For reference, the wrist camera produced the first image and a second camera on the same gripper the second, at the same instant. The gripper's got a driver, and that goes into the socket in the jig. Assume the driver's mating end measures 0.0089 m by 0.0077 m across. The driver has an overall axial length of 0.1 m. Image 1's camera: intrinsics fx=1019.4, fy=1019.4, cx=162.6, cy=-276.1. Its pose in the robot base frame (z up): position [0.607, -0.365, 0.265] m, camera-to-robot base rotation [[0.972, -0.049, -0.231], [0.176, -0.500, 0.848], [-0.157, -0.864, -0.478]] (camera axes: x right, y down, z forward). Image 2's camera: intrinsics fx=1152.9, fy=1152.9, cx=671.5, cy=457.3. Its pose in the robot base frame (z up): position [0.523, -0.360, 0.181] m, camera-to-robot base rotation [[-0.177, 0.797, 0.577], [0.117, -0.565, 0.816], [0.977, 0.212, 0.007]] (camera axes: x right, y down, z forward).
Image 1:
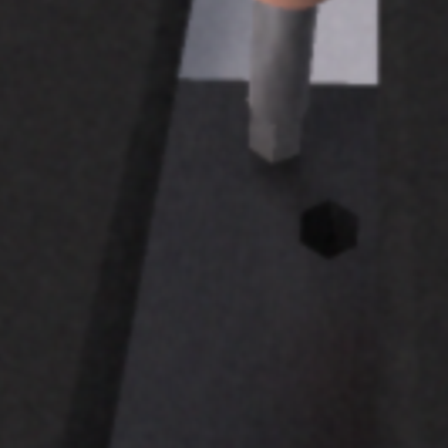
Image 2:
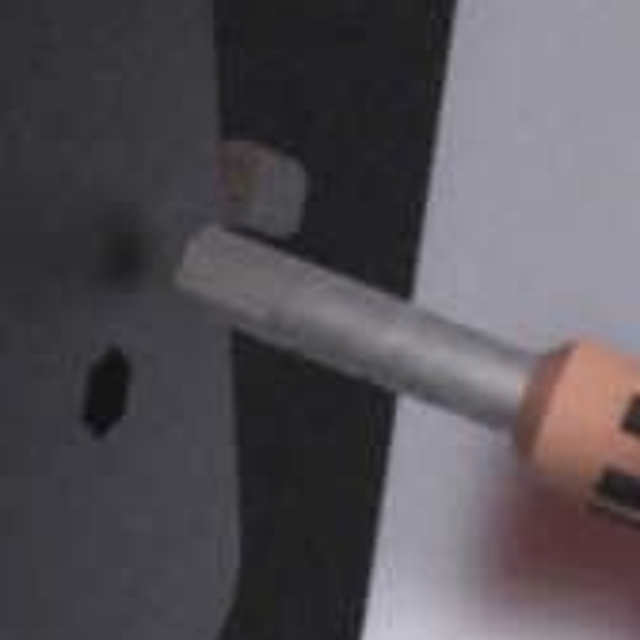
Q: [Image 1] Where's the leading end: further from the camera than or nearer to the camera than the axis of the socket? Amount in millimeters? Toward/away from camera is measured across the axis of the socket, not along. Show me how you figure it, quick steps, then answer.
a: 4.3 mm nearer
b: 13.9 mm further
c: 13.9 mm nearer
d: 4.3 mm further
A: Image 1: leading end at [274, 139], socket at [328, 228]
Image 2: leading end at [191, 263], socket at [107, 393]
Let g be the gap along the axis, d the offset away from image 1's camera, and s the offset to the right in image 1
s ≈ -6.2 mm
In image 1 it looks 13.0 mm out along the axis: 0.56 g + 0.83 d + 0.03 s = 13.0
In image 2 it looks 4.6 mm out along the axis: 0.9 g + 0.29 d + 0.33 s = 4.6
Solving: g = 2.9 mm, d = 13.9 mm
So: b
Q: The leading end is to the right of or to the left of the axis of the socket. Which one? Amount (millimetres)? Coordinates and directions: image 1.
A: Left, 6.2 mm
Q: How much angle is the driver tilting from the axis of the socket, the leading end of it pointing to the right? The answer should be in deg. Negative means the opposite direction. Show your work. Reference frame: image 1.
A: Leading end at [274, 139]
20 mm back along its center line: [281, 56]
If it were straight, that would be at [260, 48]
The difference has a component of 19.8 px to the right
At about 6.85 px/mm, that's 19.8 / 6.85 = 2.9 mm
Its rear end leans asin(2.9 / 20) = 8° that way, so its leading end points to the left
So: -8
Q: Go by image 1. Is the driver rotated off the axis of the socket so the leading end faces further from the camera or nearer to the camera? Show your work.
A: Leading end at [274, 139]
20 mm back along its center line: [281, 56]
If it were straight, that would be at [260, 48]
The difference has a component of 9.0 px nearer to the camera
At about 5.27 px/mm, that's 9.0 / 5.27 = 1.7 mm
Its rear end leans asin(1.7 / 20) = 5° that way, so its leading end points further from the camera
So: Further
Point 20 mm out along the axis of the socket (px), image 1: [317, 136]
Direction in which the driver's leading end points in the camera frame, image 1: [0.01, 0.83, 0.56]
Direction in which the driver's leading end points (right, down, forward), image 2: [-0.93, -0.37, -0.05]
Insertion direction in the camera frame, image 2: [-0.98, -0.21, -0.01]
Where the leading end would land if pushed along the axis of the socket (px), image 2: [162, 257]
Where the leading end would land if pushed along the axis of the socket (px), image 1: [276, 152]
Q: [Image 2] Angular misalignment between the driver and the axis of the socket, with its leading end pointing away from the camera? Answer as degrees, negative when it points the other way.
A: -2
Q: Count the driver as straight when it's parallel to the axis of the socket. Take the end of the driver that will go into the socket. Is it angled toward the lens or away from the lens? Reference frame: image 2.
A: Toward the lens
